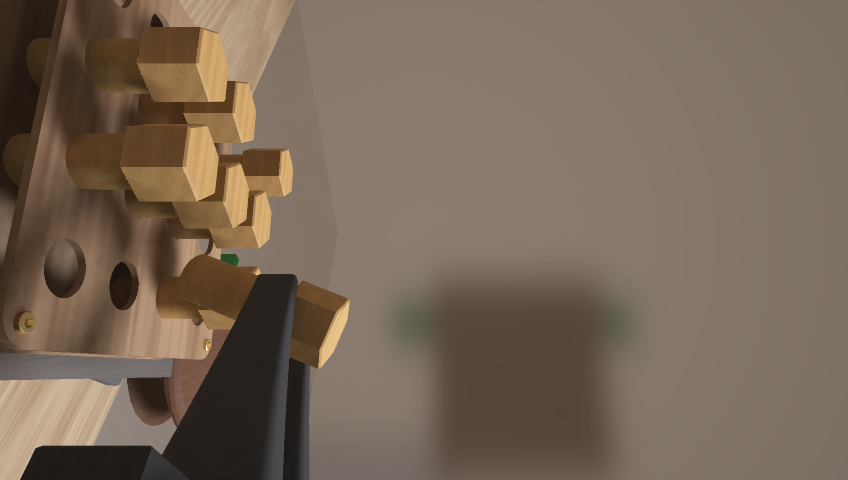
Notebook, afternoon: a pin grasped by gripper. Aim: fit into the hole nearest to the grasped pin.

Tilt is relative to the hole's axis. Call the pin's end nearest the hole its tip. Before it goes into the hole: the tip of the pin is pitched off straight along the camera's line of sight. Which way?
Away from the lens
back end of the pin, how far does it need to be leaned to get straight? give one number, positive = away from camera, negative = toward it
+4°
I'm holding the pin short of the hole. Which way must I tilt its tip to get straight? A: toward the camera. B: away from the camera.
A
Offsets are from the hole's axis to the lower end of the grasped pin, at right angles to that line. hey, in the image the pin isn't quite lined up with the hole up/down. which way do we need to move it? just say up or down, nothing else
down
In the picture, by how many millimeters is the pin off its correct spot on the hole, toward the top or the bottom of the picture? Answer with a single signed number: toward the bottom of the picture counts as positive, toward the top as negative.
-2.9 mm
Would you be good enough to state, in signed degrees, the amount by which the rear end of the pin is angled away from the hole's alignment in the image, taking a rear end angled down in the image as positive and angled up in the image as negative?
+21°
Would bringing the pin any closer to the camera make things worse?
No
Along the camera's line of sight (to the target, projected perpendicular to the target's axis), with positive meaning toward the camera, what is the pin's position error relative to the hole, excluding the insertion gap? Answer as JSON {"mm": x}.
{"mm": -1.8}
